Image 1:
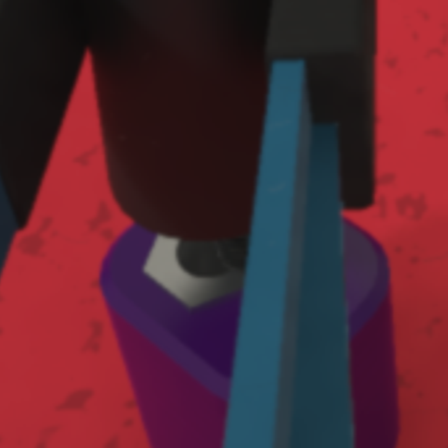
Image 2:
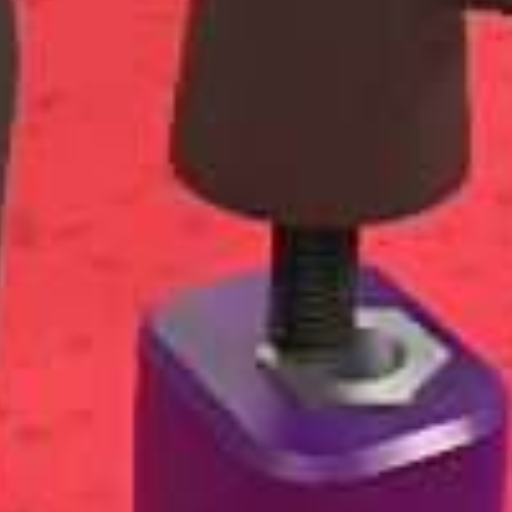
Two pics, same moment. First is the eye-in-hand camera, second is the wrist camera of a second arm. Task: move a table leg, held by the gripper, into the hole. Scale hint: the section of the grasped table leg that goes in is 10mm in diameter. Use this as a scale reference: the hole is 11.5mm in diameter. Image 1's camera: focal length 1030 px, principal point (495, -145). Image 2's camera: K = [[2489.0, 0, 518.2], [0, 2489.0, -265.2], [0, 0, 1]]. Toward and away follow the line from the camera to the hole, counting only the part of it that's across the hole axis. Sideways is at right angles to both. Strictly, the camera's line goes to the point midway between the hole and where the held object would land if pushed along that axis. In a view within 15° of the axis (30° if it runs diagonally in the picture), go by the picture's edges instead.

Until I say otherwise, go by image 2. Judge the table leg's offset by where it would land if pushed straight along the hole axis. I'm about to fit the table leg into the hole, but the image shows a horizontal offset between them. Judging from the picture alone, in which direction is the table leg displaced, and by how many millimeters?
Left, 5 mm.

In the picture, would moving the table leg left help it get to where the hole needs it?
No

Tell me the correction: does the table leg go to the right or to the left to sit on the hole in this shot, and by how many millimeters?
To the right, 5 millimeters

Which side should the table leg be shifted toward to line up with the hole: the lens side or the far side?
the lens side
